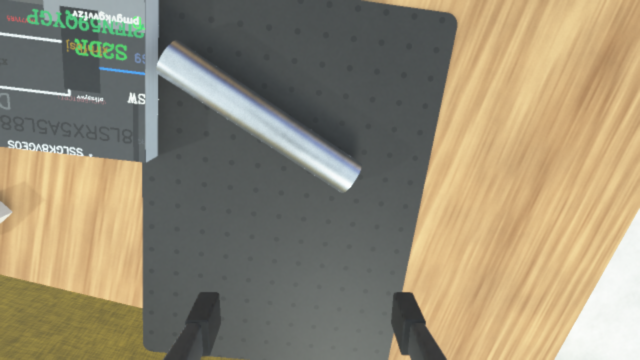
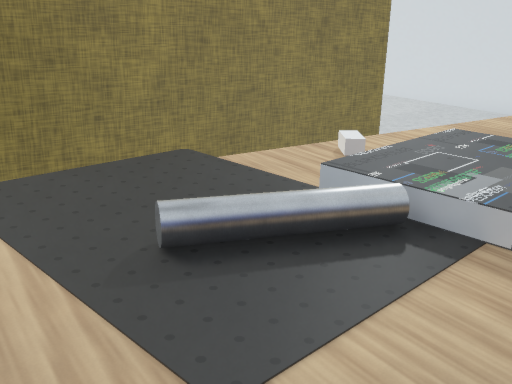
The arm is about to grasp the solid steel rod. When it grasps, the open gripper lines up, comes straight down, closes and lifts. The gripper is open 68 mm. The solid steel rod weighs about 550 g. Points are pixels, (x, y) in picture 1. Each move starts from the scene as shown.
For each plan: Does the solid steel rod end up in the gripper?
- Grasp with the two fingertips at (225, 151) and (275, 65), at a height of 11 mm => Yes.
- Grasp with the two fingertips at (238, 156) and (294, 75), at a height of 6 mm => Yes.
